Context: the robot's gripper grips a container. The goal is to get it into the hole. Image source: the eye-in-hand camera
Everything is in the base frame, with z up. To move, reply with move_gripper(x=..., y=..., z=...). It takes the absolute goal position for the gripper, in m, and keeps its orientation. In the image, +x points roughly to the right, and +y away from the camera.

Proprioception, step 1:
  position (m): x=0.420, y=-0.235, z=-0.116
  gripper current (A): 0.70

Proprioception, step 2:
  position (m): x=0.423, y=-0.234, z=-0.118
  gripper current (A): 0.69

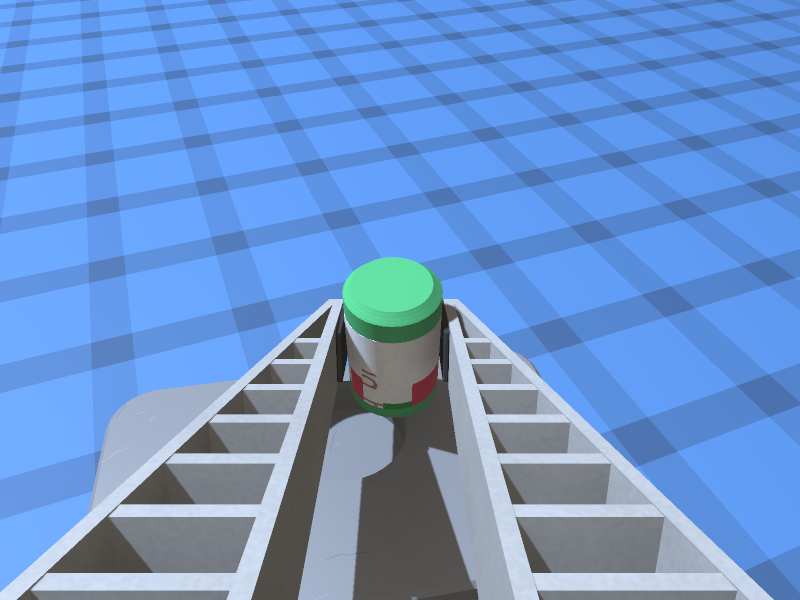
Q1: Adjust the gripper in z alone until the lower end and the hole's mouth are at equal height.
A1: move_gripper(x=0.423, y=-0.234, z=-0.124)
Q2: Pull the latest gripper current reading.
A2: 0.69 A
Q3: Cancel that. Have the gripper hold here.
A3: move_gripper(x=0.423, y=-0.234, z=-0.118)
